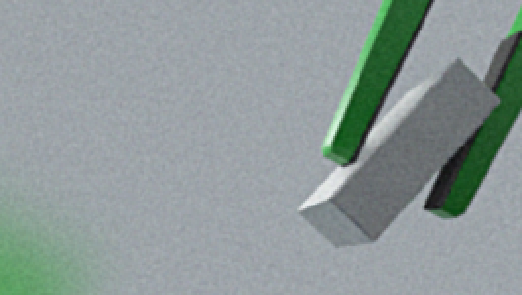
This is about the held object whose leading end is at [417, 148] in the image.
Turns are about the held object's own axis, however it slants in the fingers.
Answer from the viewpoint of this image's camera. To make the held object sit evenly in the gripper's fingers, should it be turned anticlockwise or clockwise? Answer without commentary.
anticlockwise
